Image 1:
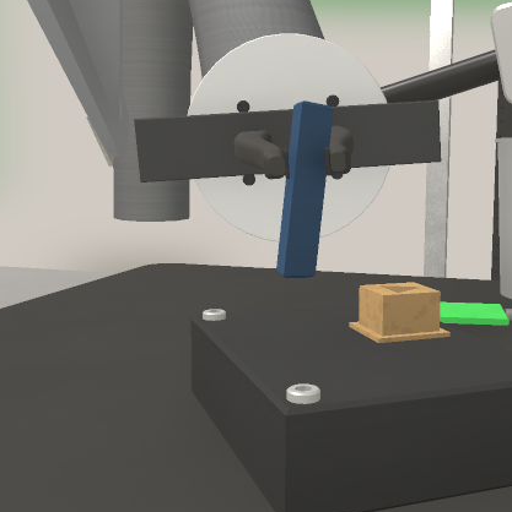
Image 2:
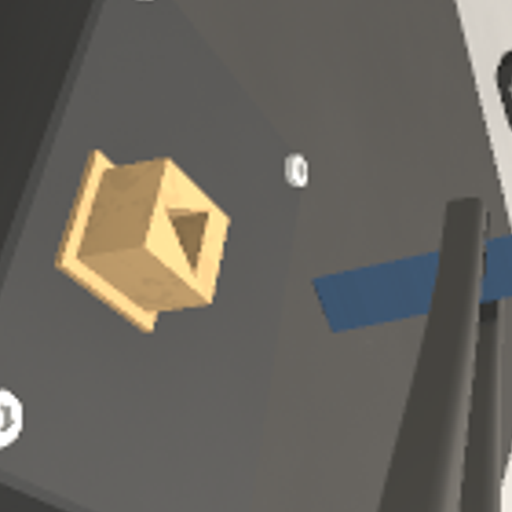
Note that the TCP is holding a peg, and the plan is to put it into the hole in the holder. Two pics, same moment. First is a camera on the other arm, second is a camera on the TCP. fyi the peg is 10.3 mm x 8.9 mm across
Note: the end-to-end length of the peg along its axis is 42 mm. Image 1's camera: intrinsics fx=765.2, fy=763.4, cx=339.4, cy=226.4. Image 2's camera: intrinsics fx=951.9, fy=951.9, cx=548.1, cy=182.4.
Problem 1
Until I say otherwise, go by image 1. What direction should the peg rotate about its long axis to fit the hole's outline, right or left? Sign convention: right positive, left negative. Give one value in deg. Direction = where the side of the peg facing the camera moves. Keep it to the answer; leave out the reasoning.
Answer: +8

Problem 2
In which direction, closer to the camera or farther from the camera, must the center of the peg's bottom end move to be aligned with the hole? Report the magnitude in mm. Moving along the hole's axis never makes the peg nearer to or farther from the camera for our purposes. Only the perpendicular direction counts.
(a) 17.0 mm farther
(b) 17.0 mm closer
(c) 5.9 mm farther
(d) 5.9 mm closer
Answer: a

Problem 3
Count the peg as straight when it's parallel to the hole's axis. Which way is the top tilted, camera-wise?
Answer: Away from the camera.

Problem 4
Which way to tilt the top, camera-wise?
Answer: Toward the camera.
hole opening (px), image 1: (399, 288)
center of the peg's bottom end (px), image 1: (291, 276)
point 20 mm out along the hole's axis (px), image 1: (401, 213)
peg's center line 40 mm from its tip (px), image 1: (309, 112)
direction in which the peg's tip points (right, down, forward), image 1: [-0.11, 0.99, 0.07]
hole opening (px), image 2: (189, 231)
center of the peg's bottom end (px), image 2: (326, 299)
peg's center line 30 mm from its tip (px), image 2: (486, 265)
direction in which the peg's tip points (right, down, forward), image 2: [-0.94, 0.22, 0.27]
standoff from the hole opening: 5.7 mm
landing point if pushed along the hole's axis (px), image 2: (296, 303)
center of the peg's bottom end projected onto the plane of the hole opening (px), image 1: (291, 299)
